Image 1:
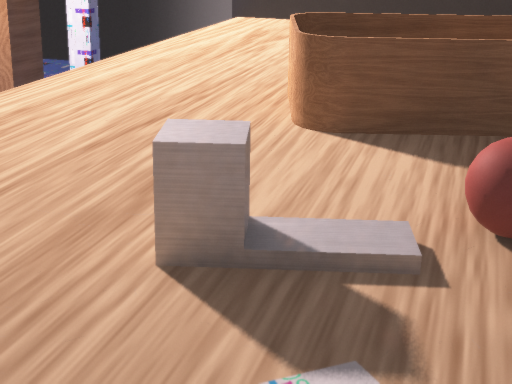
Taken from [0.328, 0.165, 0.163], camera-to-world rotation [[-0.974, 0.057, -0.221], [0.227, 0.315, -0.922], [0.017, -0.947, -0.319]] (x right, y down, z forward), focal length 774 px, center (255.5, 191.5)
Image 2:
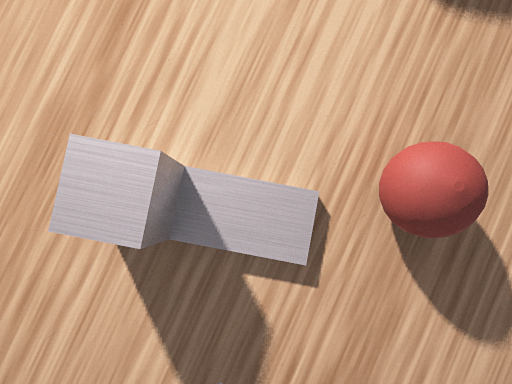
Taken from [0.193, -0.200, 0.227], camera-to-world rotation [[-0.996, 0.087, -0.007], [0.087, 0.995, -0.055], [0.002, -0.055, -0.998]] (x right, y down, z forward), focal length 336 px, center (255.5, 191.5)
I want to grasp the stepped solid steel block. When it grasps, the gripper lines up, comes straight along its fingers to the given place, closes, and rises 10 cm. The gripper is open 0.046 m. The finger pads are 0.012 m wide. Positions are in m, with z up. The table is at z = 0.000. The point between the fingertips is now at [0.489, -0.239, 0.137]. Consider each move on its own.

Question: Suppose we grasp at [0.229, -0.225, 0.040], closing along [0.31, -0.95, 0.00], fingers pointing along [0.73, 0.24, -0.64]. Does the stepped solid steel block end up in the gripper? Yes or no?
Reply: No

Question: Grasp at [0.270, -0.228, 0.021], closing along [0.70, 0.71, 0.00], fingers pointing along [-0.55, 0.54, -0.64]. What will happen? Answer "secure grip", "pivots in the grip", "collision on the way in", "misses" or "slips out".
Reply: collision on the way in
